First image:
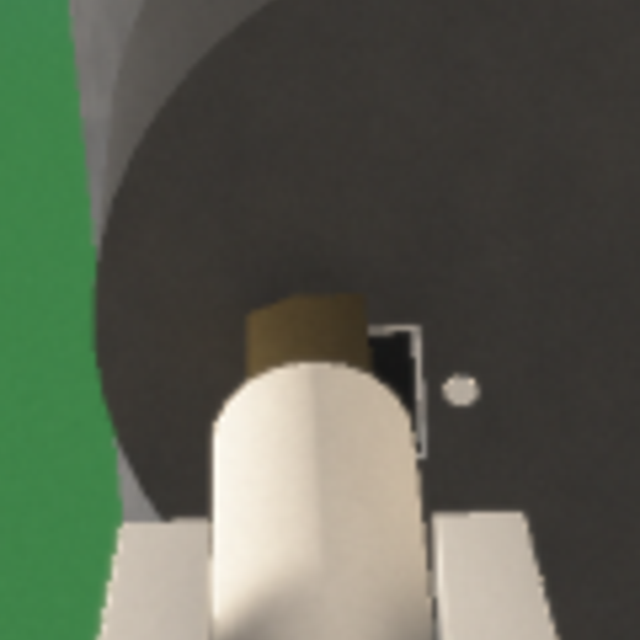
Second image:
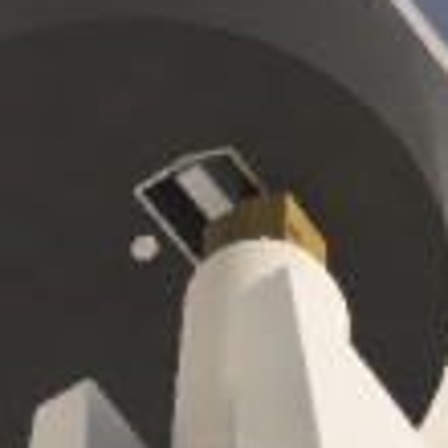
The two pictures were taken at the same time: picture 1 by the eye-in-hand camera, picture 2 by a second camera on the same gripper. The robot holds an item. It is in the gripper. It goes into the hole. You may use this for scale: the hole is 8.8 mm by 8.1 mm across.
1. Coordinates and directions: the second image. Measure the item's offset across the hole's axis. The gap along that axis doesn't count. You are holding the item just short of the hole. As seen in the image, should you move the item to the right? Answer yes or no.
No
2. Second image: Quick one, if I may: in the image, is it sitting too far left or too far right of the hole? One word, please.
right
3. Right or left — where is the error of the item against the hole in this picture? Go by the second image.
Right
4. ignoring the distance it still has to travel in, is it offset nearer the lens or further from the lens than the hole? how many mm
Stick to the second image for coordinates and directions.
further from the lens, 2.3 mm
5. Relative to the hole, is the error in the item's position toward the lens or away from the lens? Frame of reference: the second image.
Away from the lens
